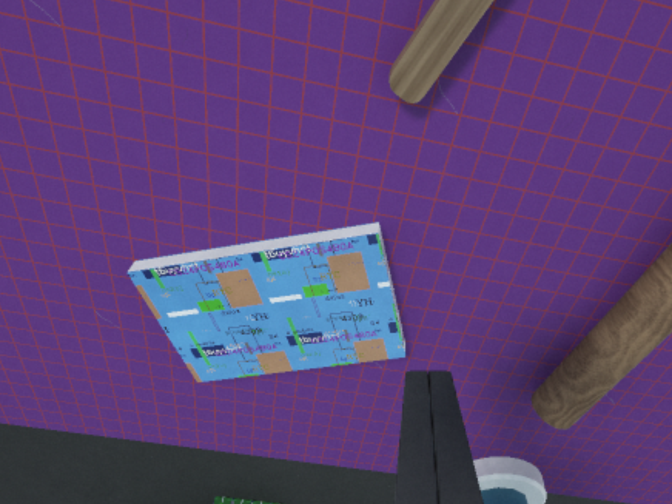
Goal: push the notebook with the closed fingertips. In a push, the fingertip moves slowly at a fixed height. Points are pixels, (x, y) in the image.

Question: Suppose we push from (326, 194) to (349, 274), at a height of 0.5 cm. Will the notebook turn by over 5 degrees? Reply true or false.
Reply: true
